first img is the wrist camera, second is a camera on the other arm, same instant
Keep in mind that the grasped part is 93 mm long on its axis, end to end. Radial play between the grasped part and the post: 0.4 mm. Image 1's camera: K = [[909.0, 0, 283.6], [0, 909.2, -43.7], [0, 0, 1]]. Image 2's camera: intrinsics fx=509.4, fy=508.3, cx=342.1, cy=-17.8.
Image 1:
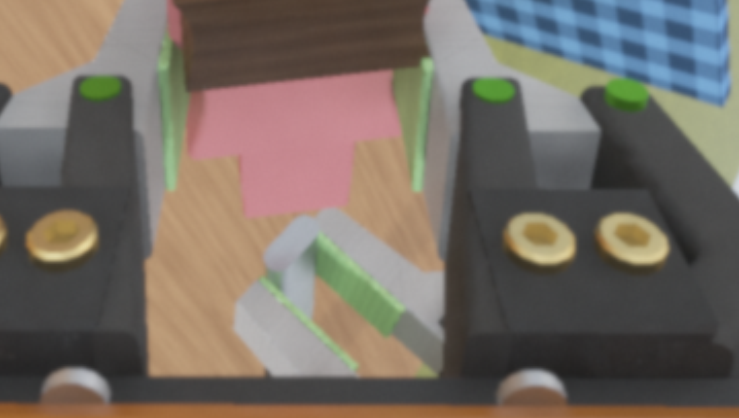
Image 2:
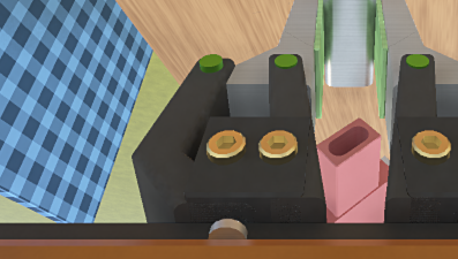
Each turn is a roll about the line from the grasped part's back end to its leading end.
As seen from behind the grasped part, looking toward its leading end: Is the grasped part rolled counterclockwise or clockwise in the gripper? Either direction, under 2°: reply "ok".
counterclockwise
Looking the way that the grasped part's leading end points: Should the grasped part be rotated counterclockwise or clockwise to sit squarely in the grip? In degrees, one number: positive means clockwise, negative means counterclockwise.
8
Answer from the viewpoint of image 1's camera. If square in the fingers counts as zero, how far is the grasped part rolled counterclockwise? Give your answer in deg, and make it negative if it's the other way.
8
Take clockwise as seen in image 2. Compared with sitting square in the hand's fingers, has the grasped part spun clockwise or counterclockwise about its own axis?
clockwise
